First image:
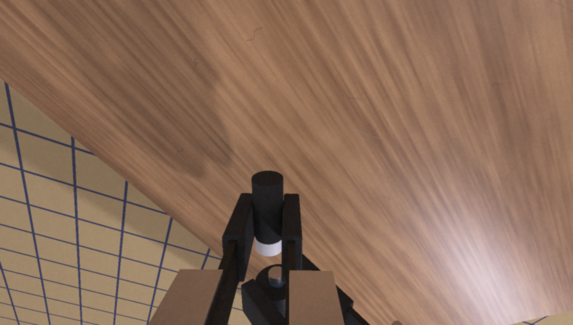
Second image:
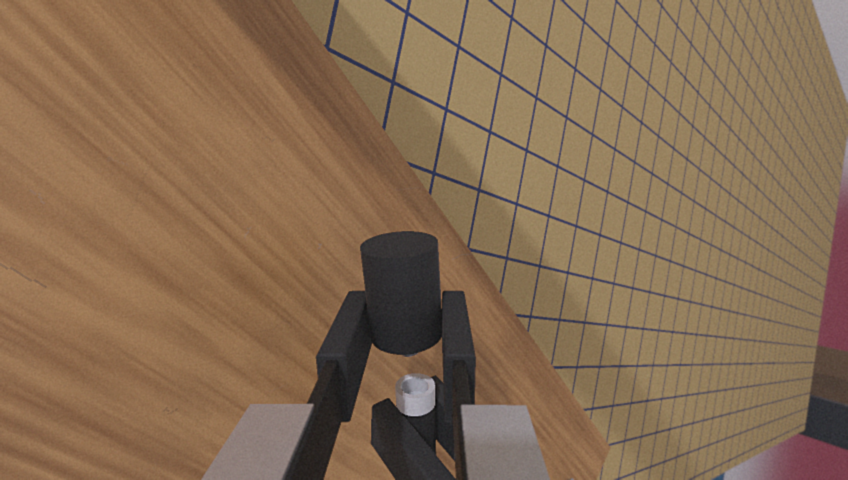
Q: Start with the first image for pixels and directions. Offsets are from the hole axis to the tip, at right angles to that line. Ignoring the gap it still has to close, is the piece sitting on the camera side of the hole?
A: Yes
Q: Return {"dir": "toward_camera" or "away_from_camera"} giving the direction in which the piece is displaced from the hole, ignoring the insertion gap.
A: {"dir": "toward_camera"}
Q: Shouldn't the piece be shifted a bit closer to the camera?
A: No
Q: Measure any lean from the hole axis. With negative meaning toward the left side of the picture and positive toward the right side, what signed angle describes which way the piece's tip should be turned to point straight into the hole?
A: +3°
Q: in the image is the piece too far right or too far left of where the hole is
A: too far right
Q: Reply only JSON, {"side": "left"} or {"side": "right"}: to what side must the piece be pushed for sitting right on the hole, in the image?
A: {"side": "left"}
